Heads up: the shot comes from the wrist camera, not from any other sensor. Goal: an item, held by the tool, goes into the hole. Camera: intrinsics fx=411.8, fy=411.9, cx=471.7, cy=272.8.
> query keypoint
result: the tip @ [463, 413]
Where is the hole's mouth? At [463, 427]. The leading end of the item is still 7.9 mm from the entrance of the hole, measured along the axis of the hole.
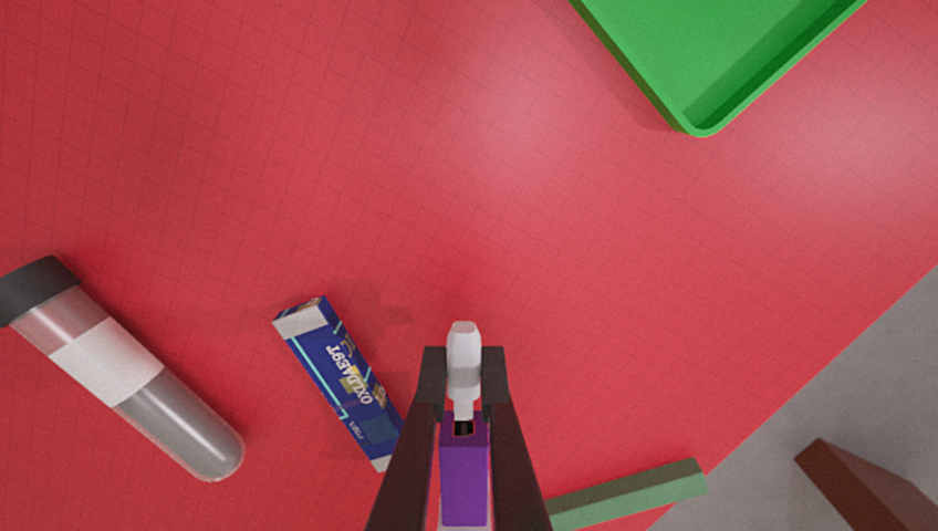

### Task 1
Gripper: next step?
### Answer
It's lined up and straight, so push it straight in.
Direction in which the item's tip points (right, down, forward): [-0.01, 0.91, 0.42]
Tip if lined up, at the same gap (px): [463, 413]
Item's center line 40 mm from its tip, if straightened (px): [462, 330]
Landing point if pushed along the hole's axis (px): [463, 428]
